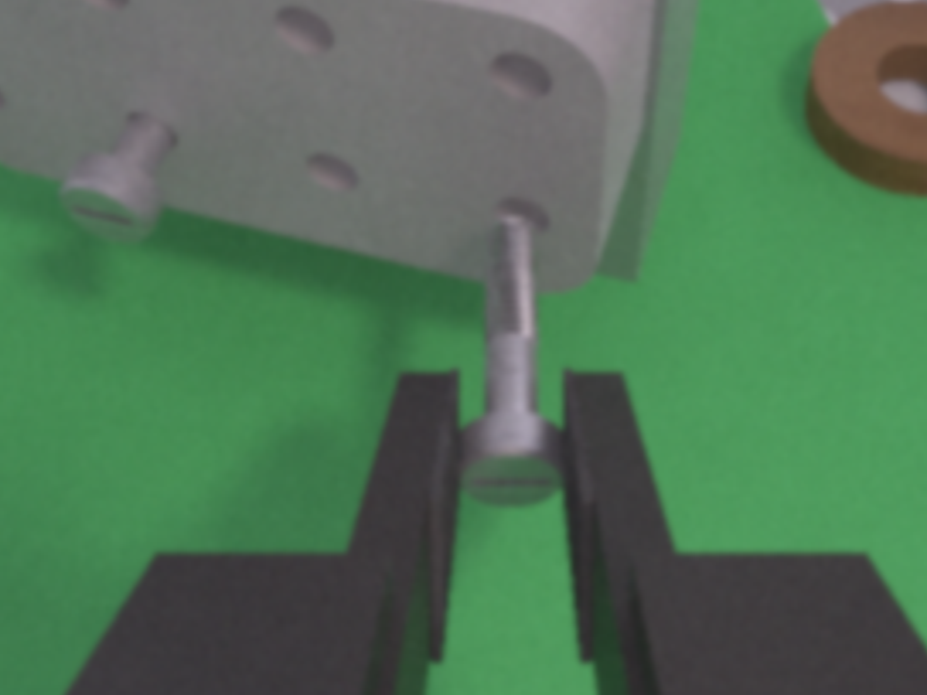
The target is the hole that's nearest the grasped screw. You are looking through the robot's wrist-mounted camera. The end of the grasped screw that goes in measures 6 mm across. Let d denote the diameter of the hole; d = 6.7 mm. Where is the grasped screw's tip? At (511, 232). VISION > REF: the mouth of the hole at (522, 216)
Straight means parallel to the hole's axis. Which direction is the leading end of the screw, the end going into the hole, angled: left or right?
left

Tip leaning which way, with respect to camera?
Away from the camera.

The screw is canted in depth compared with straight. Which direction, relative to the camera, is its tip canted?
Away from the camera

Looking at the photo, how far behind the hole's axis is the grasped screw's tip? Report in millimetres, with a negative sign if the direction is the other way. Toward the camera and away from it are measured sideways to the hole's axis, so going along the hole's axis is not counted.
0.8

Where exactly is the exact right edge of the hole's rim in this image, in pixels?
(549, 226)

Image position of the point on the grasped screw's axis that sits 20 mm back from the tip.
(511, 370)

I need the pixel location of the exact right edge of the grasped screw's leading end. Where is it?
(535, 235)

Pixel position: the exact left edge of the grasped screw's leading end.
(487, 228)

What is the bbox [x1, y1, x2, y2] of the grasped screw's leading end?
[486, 215, 535, 248]

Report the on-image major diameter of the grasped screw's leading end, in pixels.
49

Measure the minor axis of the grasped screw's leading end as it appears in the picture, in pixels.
33

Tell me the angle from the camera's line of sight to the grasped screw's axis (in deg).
48

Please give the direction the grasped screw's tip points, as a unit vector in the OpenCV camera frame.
[0.00, -0.78, 0.63]

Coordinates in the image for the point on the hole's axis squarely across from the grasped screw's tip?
(517, 230)

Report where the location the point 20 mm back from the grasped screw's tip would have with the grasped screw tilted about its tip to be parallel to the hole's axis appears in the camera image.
(458, 373)

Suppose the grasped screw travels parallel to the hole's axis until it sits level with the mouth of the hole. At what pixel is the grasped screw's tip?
(516, 218)
